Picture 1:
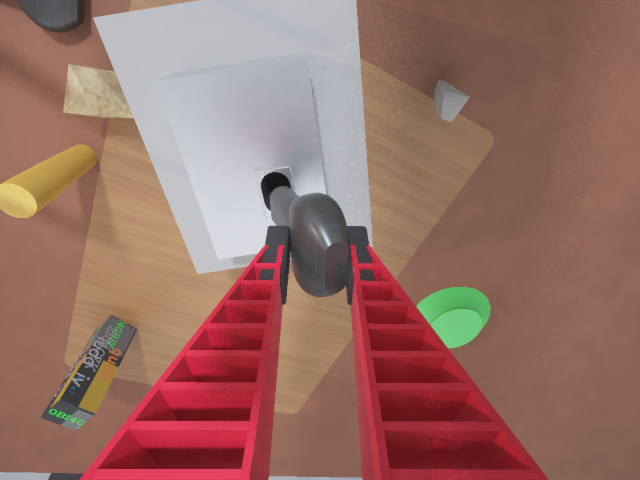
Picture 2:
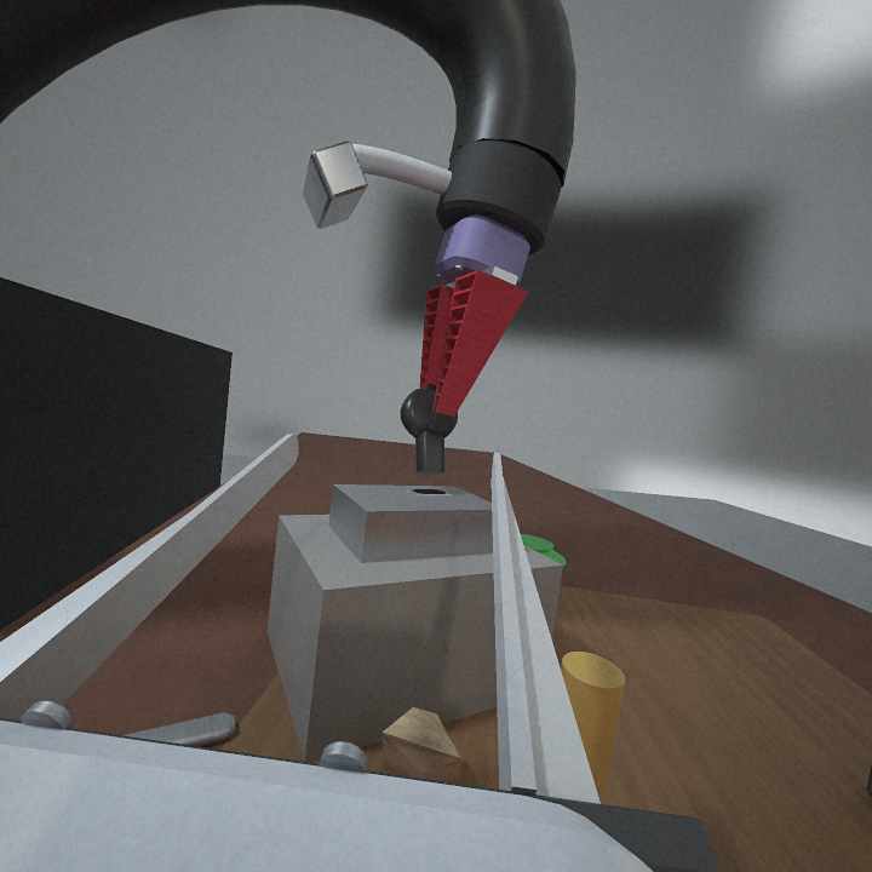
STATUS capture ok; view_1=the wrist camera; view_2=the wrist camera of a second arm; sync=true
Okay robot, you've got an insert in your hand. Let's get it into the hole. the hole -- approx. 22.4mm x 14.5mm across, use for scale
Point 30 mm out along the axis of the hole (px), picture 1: (275, 223)

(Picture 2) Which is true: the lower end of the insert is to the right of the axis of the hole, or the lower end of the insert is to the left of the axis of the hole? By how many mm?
Left, 0.6 mm
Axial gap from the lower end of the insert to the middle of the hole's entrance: 12.5 mm

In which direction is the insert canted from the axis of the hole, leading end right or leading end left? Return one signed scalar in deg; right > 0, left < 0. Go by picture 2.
9

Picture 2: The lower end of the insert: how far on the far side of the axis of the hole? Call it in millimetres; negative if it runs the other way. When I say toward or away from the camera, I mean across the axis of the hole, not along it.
2.5

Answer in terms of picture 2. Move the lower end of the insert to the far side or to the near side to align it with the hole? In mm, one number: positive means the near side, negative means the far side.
2.5
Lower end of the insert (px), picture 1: (282, 205)

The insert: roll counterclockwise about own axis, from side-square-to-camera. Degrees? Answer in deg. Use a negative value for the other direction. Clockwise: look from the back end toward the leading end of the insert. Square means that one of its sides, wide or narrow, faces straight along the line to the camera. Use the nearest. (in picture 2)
21
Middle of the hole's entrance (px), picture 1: (277, 193)
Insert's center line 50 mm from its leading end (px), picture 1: (329, 259)
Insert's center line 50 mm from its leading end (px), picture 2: (428, 399)

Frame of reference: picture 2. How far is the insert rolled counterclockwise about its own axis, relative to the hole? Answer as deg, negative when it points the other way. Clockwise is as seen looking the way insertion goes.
-8
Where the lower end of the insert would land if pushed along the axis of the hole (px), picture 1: (282, 194)

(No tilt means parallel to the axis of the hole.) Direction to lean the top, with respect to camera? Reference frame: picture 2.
Toward the camera.
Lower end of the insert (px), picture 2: (430, 472)
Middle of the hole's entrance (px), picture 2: (429, 491)
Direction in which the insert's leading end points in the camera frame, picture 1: [-0.41, -0.46, 0.79]
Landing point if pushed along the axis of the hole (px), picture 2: (428, 490)
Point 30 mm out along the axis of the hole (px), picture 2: (435, 446)
